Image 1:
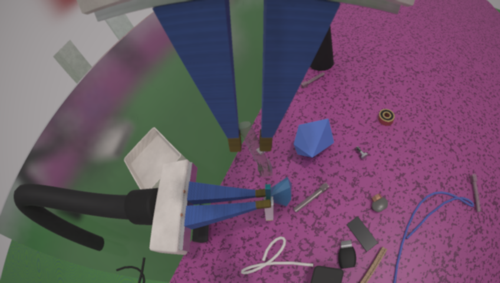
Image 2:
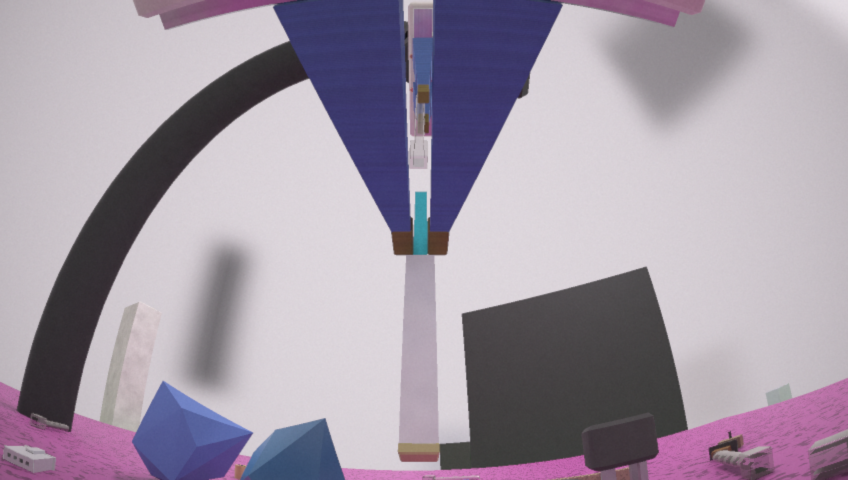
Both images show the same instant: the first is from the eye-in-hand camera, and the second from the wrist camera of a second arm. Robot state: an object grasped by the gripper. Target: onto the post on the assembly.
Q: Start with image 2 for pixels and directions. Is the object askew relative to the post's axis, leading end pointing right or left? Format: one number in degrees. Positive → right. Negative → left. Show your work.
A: Leading end at [418, 162]
50 mm back along its center line: [419, 114]
If it were straight, that would be at [419, 125]
The difference has a component of 0.3 px right
At about 1.46 px/mm, that's 0.3 / 1.46 = 0.2 mm
Its rear end leans asin(0.2 / 50) = 0° that way
=> 0
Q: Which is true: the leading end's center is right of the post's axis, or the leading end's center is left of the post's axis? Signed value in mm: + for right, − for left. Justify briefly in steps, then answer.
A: Leading end at [418, 162], post at [421, 196]
Gap along the axis ≈ 32.6 mm
Pushed straight on, it lands at [417, 196]
Its miss has a component of 3.2 px left
Scale that way ≈ 1.96 px/mm
Offset = 3.2 / 1.96 = 1.6 mm
=> -1.6
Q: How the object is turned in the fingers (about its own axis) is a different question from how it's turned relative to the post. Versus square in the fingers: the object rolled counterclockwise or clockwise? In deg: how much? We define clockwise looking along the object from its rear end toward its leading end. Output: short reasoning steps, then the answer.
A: Across its leading end, its midline runs from [409, 162] to [427, 162]
Square in the fingers, that would run from [409, 162] to [427, 162]
So it's rolled about 0°
=> 0°
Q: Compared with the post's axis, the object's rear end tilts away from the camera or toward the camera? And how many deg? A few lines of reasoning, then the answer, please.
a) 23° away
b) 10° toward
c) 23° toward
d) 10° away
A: Leading end at [418, 162]
50 mm back along its center line: [419, 114]
If it were straight, that would be at [419, 125]
The difference has a component of 11.7 px toward the camera
At about 1.3 px/mm, that's 11.7 / 1.3 = 9.0 mm
Its rear end leans asin(9.0 / 50) = 10° that way, so its leading end points away from the camera
=> b
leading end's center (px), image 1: [266, 171]
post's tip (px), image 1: [267, 186]
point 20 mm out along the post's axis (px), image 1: [267, 178]
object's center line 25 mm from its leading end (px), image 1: [260, 158]
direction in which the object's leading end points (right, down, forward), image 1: [0.27, 0.54, 0.80]
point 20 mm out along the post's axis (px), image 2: [421, 174]
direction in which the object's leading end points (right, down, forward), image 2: [-0.01, 0.81, -0.59]
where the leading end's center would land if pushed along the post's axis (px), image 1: [267, 185]
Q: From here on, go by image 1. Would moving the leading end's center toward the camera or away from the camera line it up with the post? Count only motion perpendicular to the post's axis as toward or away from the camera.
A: toward
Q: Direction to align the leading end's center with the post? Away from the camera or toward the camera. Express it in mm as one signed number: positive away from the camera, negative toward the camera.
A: -1.6
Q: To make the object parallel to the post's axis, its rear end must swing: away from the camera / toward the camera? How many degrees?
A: 0°
